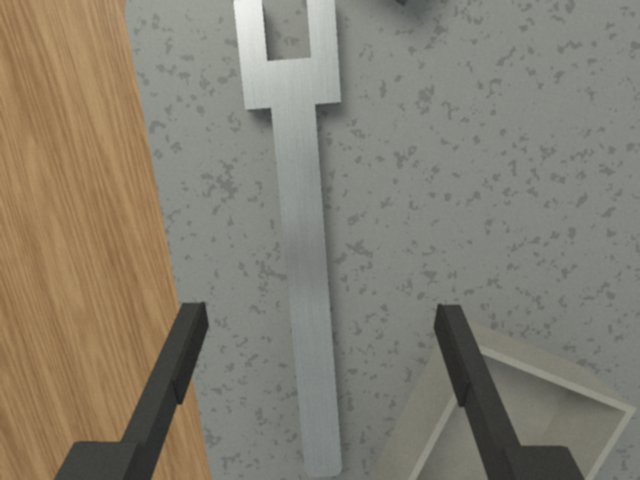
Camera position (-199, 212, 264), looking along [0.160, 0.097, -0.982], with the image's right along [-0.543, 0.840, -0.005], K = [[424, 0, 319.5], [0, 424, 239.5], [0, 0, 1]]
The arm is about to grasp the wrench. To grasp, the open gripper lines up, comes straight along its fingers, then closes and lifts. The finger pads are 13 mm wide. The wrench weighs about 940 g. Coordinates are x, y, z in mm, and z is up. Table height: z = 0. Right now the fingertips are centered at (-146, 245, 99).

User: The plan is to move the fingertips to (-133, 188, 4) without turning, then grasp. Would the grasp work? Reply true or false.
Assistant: false
